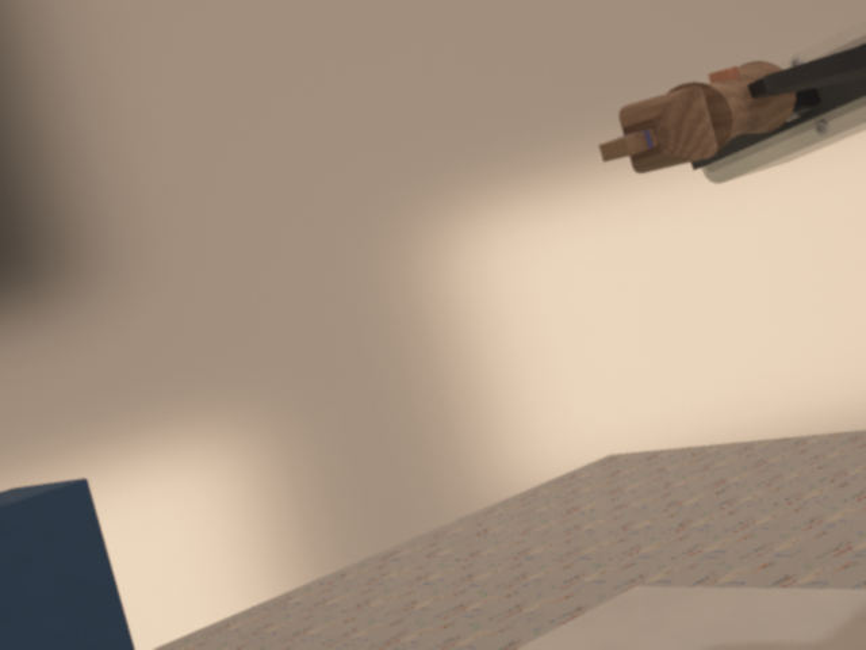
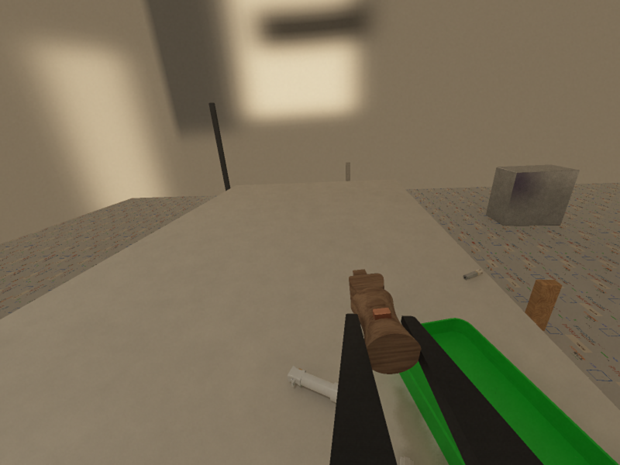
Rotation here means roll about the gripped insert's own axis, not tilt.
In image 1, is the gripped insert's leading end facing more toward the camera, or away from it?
Toward
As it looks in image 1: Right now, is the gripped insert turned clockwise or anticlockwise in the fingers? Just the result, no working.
Clockwise
